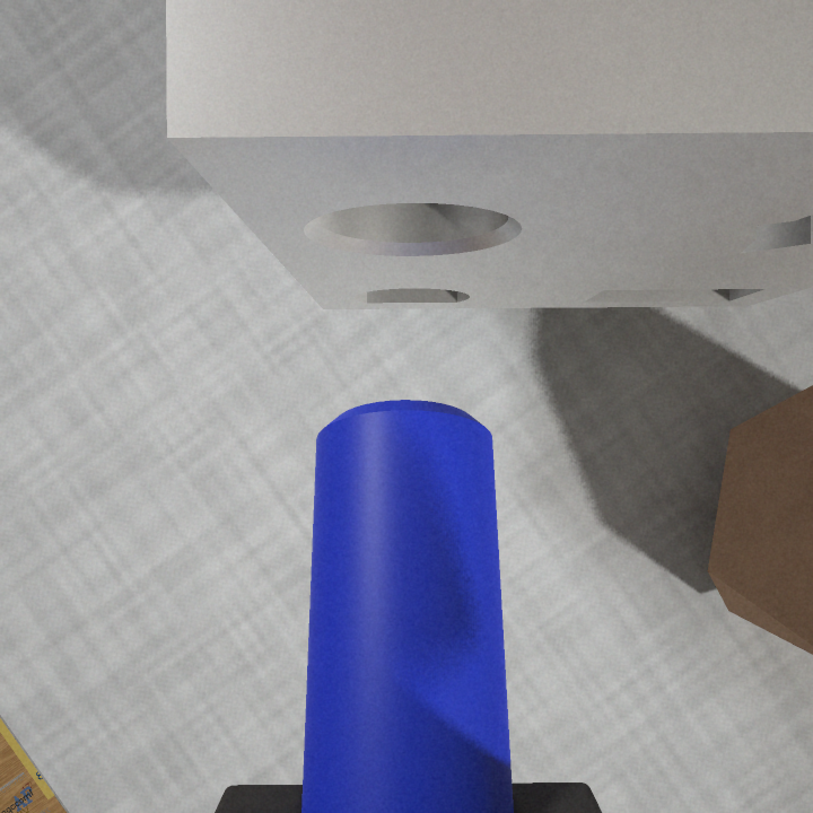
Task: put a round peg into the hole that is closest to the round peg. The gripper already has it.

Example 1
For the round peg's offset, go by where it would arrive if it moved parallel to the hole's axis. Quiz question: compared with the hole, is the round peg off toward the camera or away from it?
Away from it

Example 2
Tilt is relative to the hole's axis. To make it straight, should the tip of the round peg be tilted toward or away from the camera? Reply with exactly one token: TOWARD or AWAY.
TOWARD

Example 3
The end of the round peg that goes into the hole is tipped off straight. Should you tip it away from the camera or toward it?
toward

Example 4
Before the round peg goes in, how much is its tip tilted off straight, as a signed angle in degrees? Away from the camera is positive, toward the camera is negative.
+22°

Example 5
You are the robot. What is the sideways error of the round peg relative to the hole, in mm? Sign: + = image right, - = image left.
-1.1 mm
